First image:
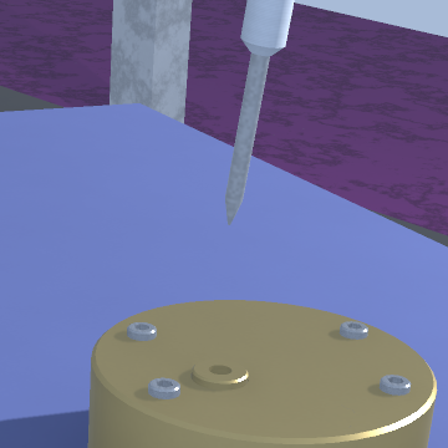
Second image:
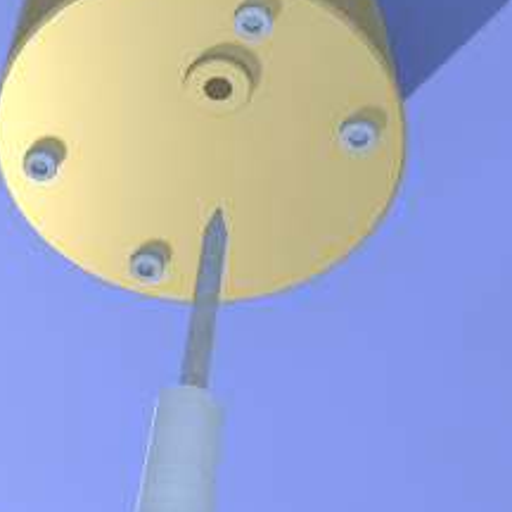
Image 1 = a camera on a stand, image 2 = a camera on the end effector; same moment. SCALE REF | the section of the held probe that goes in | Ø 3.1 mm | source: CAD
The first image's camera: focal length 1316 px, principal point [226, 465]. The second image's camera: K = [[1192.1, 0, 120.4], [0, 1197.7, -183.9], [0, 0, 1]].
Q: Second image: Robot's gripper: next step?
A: Tilt the held probe's back end 6° to the right, pivoting on its tip. Move the held probe 1.3 mm away from the viewer. Then guide it straight in.
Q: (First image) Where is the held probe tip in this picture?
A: [229, 224]
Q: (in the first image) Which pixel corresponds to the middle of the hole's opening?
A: [220, 369]
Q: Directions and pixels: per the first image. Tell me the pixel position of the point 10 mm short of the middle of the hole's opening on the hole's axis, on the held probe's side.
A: [224, 319]
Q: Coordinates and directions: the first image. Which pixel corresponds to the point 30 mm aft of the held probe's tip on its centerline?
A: [261, 51]
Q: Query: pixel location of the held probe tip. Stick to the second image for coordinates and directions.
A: [219, 208]
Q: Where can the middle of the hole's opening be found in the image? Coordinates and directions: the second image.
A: [218, 88]
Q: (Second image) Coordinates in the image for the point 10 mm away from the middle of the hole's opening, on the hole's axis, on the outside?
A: [218, 129]
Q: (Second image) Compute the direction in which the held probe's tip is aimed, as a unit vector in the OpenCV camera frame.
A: [0.18, -0.39, 0.90]
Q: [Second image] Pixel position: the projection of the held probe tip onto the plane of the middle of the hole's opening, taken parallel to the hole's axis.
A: [218, 81]
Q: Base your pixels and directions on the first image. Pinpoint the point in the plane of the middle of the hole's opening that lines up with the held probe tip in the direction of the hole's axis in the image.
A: [216, 372]
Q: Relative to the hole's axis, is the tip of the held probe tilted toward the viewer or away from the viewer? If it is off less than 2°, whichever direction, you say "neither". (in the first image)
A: away
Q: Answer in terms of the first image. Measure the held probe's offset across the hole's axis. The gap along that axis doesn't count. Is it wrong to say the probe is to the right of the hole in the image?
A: Yes
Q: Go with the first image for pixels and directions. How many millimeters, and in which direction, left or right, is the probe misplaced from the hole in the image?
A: 0.6 mm, left
